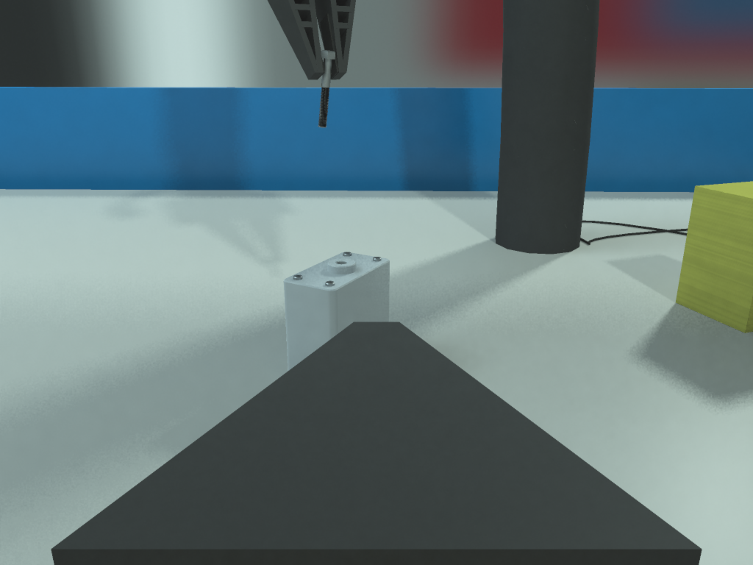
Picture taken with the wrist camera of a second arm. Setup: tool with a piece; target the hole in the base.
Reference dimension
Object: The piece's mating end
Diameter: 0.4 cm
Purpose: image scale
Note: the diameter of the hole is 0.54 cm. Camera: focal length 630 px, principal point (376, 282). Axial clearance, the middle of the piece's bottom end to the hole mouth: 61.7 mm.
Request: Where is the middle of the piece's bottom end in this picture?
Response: (322, 126)

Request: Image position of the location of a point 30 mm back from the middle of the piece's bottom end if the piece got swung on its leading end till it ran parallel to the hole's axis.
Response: (320, 57)

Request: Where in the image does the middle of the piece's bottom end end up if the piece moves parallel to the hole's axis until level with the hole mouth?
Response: (325, 256)

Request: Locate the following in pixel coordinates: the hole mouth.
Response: (341, 262)

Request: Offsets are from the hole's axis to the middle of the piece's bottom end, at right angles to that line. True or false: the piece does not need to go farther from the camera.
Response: True

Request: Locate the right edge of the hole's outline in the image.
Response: (347, 262)

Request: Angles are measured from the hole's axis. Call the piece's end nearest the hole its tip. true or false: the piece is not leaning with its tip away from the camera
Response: false

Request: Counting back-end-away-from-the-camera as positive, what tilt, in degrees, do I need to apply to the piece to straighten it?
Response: 5 degrees

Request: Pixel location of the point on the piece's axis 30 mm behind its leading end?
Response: (328, 57)

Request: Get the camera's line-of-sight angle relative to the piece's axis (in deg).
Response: 79 degrees
